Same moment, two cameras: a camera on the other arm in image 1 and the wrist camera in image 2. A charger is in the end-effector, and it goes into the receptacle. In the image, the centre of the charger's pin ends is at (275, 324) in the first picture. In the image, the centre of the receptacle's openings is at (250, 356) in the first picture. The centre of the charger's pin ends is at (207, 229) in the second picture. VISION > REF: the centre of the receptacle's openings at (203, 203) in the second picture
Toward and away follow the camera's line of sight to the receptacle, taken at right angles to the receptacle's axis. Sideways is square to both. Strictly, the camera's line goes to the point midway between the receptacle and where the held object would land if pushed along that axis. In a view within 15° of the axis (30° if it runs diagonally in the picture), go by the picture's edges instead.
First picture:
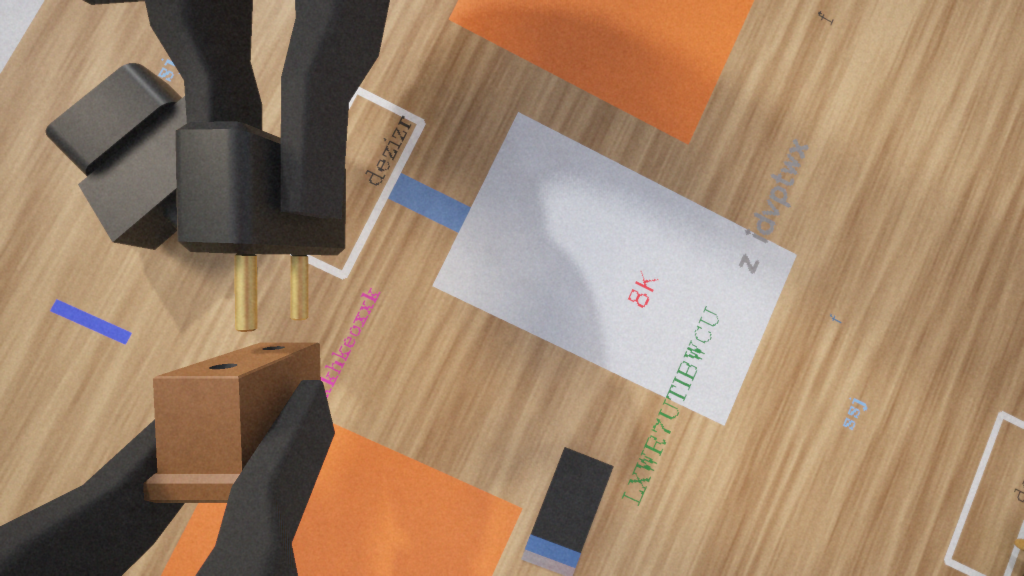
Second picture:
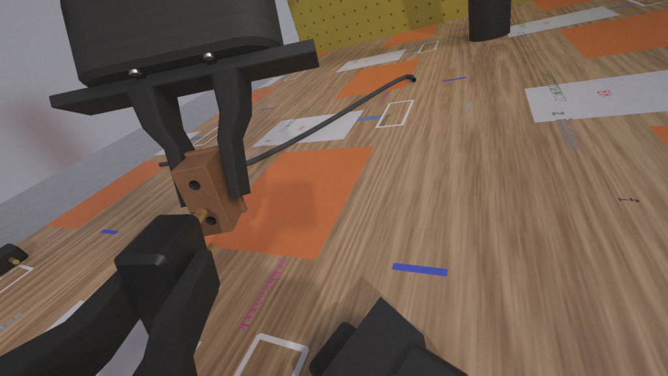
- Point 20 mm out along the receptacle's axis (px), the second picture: (184, 229)

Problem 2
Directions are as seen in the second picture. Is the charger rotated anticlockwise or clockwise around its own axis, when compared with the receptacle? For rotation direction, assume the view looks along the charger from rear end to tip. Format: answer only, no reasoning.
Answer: Clockwise

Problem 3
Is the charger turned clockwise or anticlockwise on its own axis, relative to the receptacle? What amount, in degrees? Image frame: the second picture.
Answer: 9 degrees clockwise
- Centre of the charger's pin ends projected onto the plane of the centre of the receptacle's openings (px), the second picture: (211, 222)
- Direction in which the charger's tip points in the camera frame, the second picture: [-0.01, -0.45, 0.89]
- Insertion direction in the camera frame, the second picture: [-0.04, -0.45, 0.89]
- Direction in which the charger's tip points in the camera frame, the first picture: [-0.03, 1.00, 0.07]

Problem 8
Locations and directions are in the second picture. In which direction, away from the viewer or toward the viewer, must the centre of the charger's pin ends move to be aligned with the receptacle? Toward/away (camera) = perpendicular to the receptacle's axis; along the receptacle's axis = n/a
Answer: Toward
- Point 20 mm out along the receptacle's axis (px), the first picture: (247, 267)
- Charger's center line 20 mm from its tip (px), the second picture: (188, 259)

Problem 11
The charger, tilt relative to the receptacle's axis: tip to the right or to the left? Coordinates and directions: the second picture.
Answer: Right

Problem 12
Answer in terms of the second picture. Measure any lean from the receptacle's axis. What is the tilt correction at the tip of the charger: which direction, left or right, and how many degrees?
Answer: Left, 2°
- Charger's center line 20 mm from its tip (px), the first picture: (275, 243)
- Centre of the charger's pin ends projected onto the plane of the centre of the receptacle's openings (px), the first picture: (276, 347)

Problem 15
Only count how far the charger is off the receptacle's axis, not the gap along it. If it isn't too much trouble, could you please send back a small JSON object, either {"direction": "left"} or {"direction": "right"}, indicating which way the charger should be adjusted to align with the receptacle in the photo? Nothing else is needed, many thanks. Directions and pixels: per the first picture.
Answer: {"direction": "left"}

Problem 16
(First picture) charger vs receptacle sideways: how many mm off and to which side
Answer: 5.2 mm, right

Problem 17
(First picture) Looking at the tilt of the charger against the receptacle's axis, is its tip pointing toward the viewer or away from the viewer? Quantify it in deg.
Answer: 1 degree away

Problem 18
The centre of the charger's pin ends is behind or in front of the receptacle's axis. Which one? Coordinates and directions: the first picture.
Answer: Behind

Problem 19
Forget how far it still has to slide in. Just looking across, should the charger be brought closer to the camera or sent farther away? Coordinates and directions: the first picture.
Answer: closer
